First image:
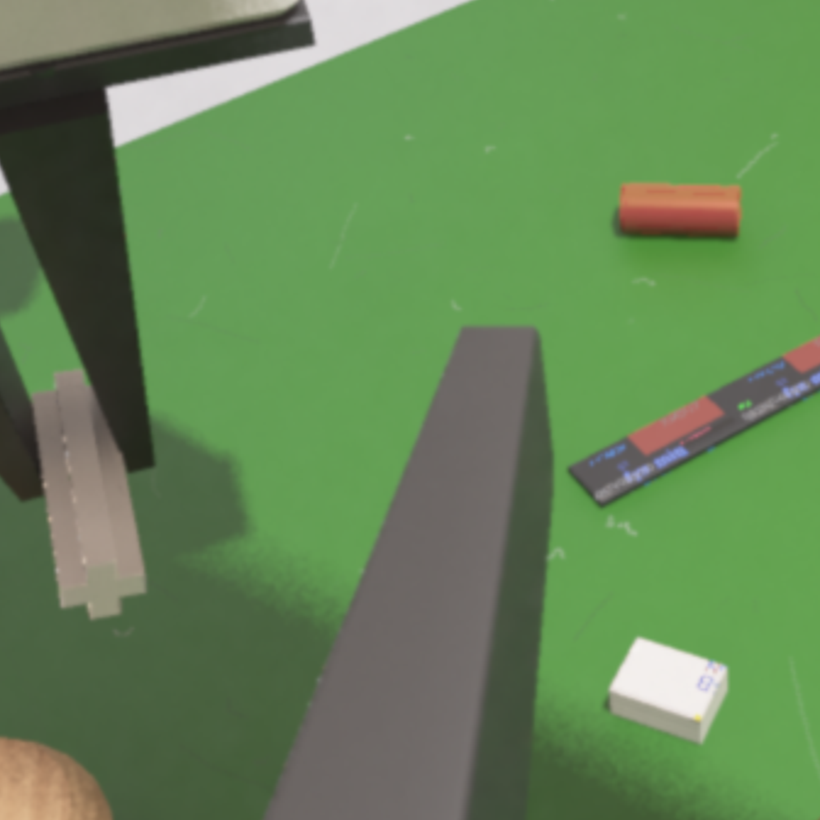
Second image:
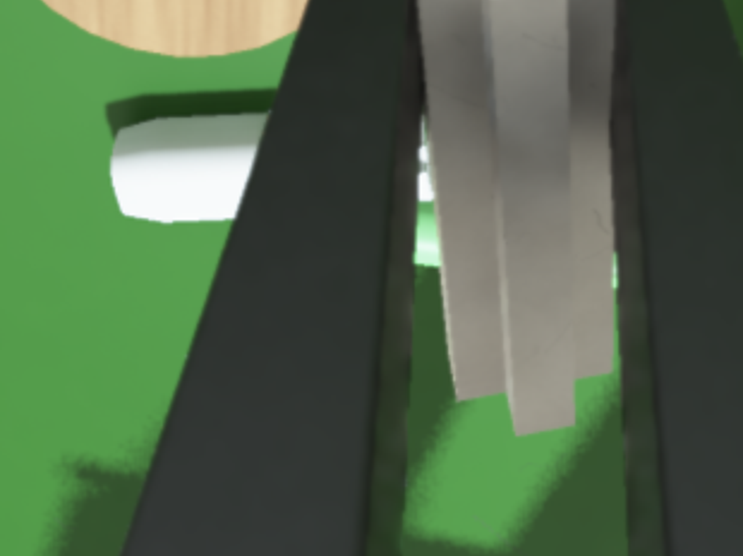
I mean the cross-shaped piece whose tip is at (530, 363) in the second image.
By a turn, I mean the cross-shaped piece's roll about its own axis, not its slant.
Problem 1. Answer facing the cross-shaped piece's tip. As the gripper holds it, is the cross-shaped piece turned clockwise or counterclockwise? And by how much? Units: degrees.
11 deg clockwise
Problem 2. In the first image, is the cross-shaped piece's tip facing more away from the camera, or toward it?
toward
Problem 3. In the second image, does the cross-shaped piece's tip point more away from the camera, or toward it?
away
